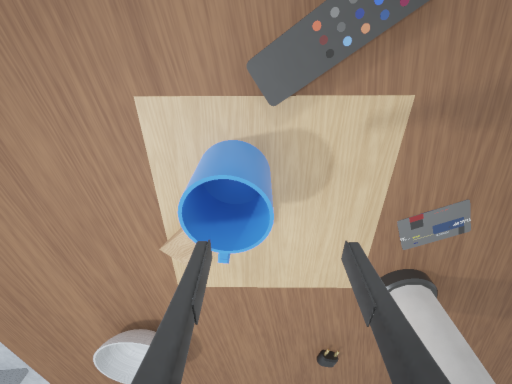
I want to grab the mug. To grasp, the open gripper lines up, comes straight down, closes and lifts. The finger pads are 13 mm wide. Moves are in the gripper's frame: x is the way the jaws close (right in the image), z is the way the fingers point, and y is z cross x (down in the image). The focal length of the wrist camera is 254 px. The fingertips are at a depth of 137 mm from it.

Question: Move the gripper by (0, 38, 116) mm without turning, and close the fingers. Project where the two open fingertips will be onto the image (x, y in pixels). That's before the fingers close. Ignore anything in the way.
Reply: (233, 197) and (304, 198)

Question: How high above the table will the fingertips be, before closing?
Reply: 47 mm

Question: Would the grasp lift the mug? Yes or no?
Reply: Yes
